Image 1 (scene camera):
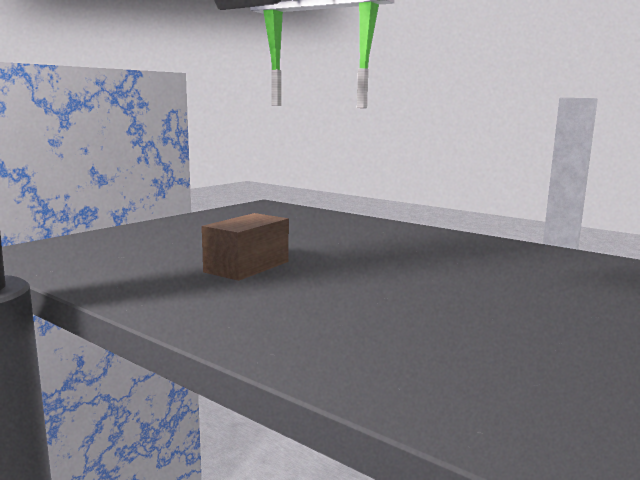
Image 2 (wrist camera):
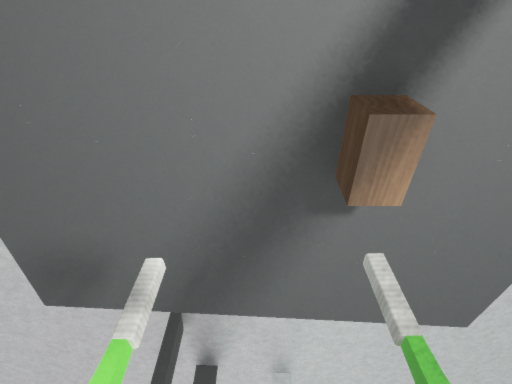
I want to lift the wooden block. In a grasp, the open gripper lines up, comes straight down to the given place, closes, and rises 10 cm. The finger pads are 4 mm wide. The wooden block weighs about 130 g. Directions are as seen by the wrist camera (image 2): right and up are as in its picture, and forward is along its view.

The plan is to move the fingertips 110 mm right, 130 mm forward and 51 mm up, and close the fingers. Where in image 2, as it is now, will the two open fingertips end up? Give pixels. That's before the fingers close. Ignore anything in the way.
(336, 167) and (429, 164)

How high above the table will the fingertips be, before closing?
38 mm

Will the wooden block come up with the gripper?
Yes

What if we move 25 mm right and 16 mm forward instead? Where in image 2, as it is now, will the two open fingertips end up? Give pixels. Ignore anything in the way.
(228, 254) and (403, 250)

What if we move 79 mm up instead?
(164, 72) and (363, 64)

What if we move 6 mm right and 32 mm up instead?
(179, 186) and (379, 180)

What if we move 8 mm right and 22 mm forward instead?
(196, 251) and (362, 247)
